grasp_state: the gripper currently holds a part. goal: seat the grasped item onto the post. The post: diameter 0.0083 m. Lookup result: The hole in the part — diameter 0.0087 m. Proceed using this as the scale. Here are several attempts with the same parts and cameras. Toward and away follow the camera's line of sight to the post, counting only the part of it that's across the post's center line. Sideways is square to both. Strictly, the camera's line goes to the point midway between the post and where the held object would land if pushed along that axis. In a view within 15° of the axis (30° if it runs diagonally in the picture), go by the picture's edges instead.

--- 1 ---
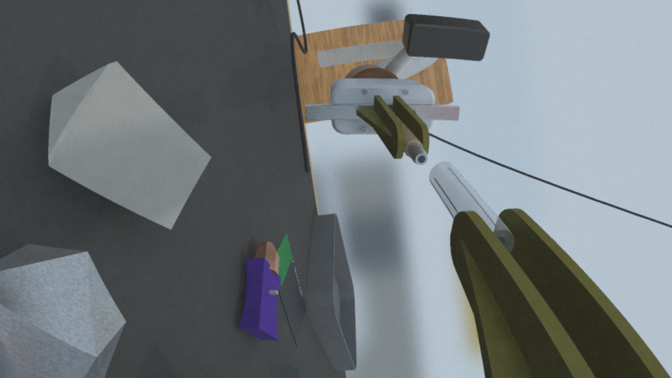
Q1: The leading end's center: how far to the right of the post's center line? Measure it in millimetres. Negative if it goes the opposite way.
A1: +4.6

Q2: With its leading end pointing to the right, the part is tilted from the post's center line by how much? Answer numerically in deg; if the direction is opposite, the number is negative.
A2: 0

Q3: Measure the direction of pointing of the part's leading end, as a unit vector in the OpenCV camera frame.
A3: [-0.02, -0.45, 0.89]

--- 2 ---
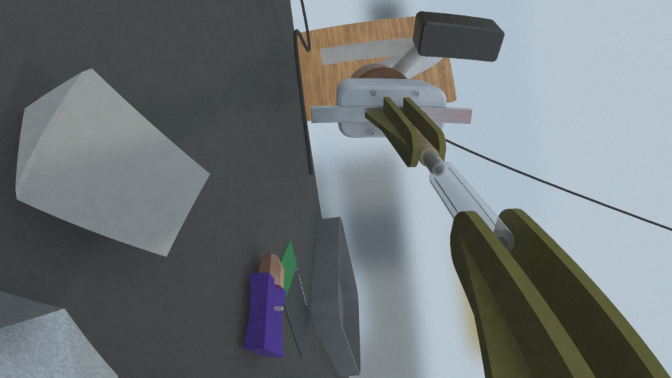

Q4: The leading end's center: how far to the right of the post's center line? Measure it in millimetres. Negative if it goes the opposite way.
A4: 0.0

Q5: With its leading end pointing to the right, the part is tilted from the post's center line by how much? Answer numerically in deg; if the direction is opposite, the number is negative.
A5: 0

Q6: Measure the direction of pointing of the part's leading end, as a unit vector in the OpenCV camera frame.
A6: [-0.02, -0.45, 0.89]

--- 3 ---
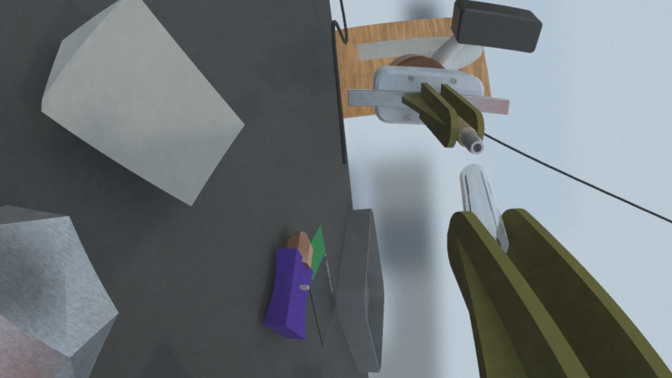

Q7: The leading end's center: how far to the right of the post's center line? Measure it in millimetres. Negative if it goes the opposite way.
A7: -0.6

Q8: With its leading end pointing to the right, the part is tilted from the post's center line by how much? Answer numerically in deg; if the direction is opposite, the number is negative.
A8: +12

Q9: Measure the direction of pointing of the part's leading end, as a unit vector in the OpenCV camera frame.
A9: [0.30, -0.43, 0.85]
